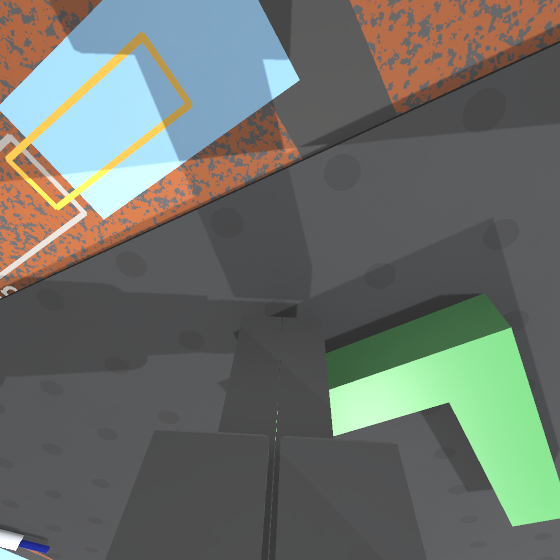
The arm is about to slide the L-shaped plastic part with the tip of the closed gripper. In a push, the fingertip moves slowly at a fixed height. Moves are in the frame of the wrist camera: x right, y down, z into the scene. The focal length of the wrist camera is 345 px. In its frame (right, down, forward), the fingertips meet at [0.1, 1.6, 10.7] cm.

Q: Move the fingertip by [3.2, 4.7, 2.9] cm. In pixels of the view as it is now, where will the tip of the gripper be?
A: [361, 438]

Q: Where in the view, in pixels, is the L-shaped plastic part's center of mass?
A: [450, 418]

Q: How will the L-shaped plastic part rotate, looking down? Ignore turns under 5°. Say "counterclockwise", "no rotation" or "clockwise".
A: counterclockwise
